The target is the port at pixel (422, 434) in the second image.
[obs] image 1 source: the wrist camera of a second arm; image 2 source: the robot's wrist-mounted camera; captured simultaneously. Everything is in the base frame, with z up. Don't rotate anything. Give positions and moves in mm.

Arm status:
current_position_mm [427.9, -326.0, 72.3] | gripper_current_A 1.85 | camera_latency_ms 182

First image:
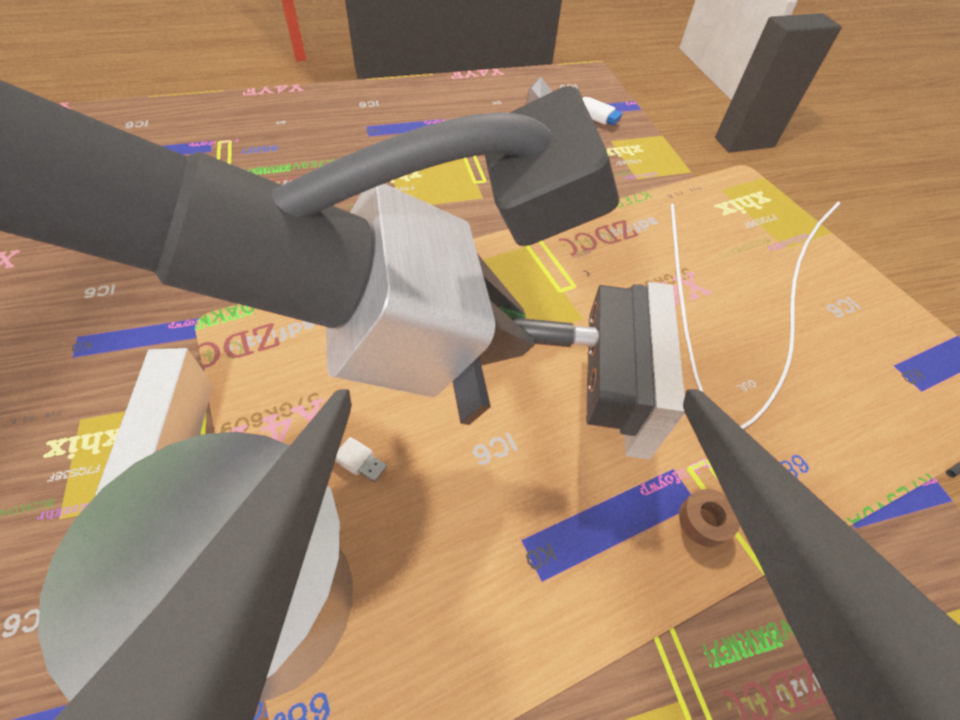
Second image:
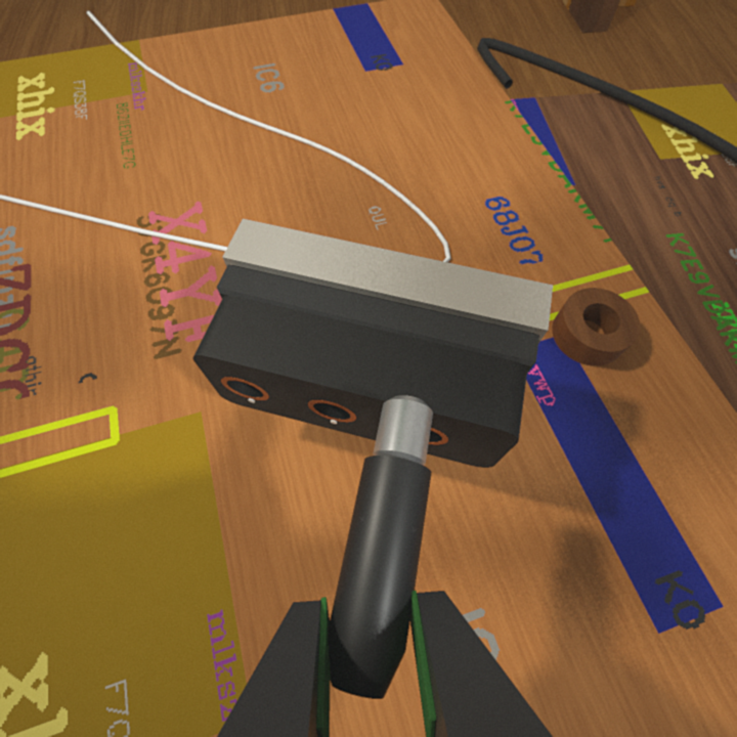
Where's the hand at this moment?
[427.9, -326.0, 72.3]

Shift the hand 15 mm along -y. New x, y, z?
[427.9, -341.0, 72.3]
